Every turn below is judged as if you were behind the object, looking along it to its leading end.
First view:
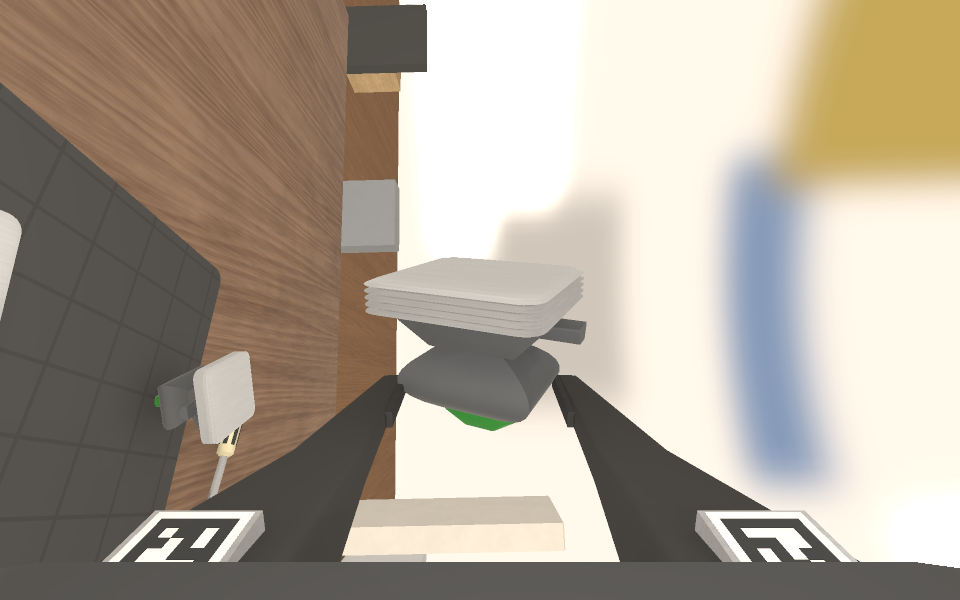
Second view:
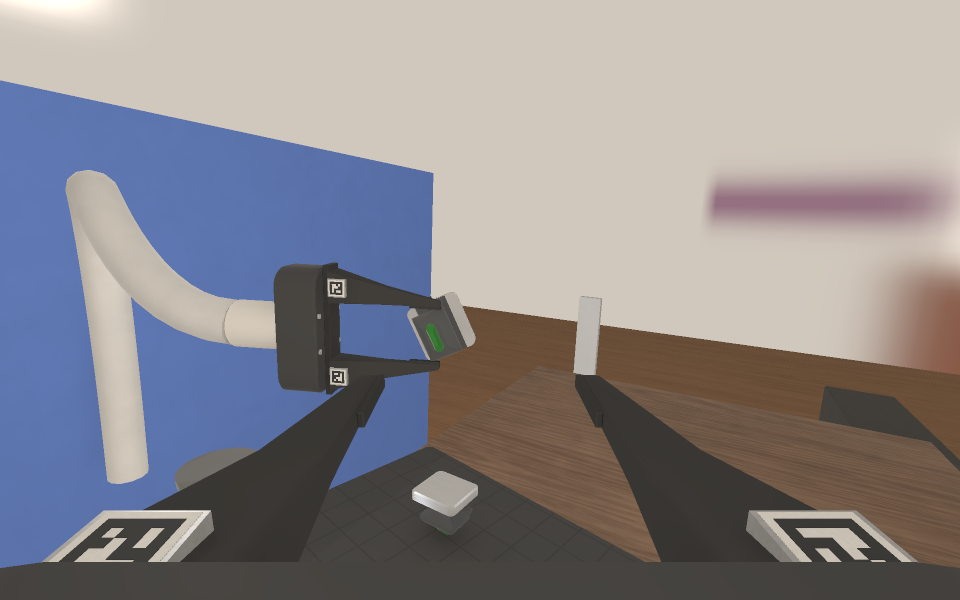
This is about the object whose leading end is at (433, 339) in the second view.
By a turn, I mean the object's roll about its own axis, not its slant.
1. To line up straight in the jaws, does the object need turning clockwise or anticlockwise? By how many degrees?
25° anticlockwise

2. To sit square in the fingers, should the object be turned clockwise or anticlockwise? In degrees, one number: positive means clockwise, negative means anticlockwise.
-25
